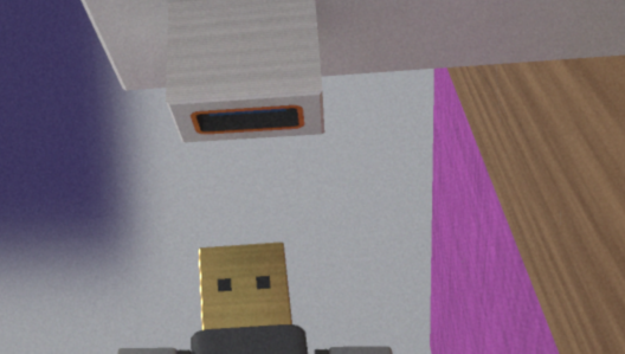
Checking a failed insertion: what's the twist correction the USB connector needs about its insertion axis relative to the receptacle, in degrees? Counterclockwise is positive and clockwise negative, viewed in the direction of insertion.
3°

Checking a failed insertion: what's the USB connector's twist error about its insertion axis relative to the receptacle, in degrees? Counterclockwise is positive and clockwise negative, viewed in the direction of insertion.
-3°

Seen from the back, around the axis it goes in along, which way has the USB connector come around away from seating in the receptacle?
Clockwise

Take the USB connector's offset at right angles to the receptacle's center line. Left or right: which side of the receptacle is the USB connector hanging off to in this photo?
left

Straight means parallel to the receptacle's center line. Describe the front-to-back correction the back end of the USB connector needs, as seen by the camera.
Leaning away from the camera

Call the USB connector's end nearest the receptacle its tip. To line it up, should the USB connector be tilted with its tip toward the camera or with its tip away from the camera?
Tilt it 3° with its tip toward the camera.

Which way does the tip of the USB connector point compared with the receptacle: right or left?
Left

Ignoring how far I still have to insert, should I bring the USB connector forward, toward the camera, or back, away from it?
I should bring it forward.

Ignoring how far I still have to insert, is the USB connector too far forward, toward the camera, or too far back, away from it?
It's too far back.
